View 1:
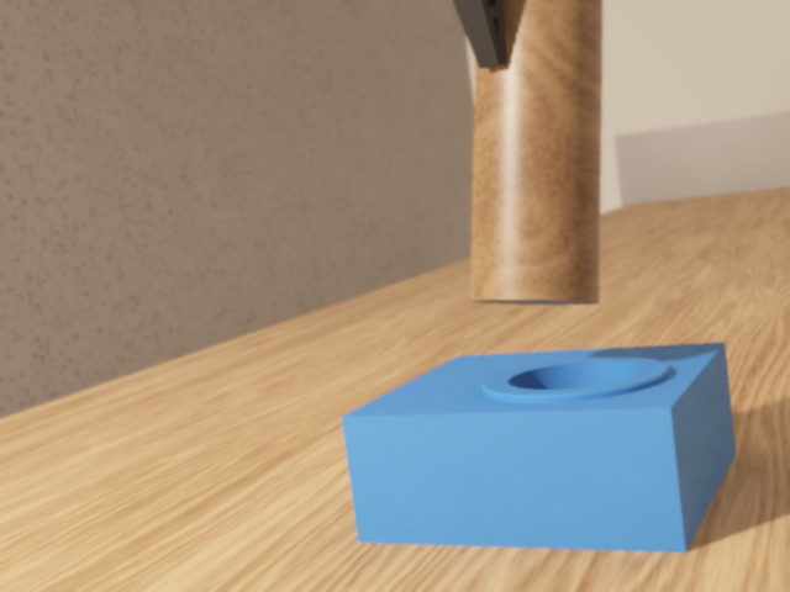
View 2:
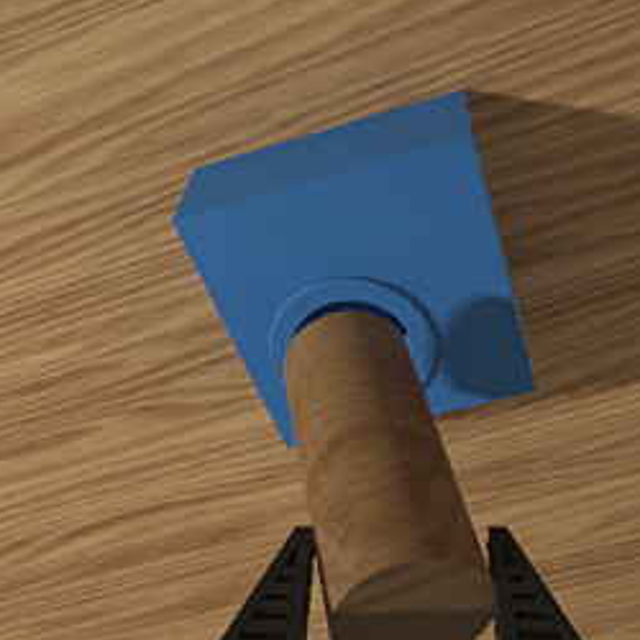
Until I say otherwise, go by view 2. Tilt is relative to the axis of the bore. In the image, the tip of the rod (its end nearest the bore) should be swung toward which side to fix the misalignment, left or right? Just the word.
right
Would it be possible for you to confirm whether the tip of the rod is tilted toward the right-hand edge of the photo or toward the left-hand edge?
It is tilted toward the left-hand edge.
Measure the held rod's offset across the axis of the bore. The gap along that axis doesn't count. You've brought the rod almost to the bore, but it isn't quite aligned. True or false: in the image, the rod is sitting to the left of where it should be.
True
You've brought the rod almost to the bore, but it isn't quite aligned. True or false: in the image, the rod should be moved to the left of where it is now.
False
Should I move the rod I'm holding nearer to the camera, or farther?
I should move it farther.
